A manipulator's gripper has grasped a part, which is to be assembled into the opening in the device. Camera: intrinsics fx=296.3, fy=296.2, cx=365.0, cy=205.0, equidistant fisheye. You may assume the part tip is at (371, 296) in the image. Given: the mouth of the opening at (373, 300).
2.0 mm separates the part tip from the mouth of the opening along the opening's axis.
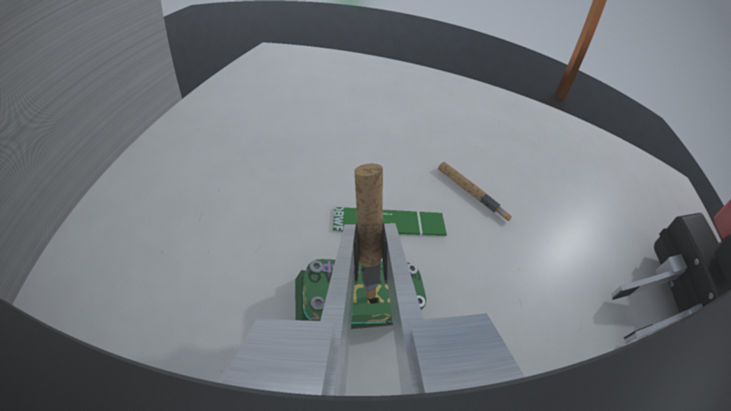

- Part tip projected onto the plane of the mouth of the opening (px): (370, 298)
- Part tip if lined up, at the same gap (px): (375, 298)
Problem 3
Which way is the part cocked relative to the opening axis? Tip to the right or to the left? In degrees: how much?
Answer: Right, 17 deg
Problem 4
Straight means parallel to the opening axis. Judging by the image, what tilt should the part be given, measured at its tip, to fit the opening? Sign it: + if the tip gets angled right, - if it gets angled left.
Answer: -17°
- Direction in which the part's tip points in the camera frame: [0.03, 0.78, 0.62]
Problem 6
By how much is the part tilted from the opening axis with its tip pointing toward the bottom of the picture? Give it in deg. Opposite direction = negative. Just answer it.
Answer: 10
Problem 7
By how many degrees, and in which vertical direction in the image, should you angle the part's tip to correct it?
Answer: 10° up
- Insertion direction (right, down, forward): [-0.27, 0.64, 0.72]
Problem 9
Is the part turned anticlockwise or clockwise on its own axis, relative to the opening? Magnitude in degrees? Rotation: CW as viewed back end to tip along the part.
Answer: Anticlockwise, 14 deg
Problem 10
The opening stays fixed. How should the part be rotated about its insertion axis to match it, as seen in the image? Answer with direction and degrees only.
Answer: clockwise 14 degrees
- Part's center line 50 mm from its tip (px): (369, 219)
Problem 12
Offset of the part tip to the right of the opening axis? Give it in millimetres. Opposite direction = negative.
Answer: -1.8
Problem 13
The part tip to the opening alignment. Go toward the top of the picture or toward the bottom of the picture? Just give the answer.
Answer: Down
